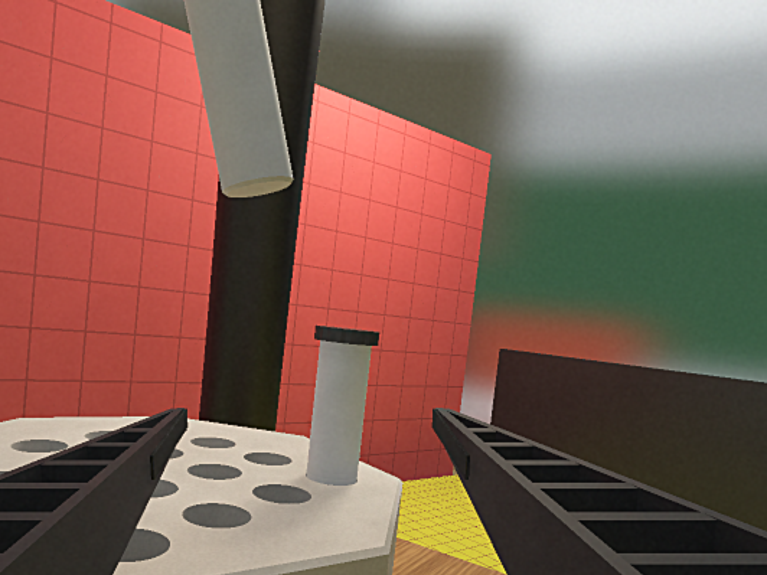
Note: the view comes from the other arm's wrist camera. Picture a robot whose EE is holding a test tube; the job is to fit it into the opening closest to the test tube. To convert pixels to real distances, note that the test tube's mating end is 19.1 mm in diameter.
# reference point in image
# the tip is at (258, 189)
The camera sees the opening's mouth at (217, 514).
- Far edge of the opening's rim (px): (218, 503)
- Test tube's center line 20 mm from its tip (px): (243, 112)
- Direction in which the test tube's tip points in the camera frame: [0.19, 0.98, 0.10]
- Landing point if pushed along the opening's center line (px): (225, 525)
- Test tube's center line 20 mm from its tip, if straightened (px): (266, 113)
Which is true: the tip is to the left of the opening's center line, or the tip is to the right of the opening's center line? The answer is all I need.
Right
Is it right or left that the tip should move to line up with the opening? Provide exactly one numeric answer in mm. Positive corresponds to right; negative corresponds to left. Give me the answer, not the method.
-2.6
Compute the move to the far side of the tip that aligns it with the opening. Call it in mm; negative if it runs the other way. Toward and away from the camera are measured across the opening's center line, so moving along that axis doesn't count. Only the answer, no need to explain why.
7.7
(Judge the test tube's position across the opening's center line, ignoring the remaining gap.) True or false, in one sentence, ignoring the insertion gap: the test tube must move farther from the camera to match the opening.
True, it must move farther from the camera.
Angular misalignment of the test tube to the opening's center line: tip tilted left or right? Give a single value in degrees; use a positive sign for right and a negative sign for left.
17
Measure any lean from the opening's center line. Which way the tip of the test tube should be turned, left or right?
It should be turned to the left.
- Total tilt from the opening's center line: 17°
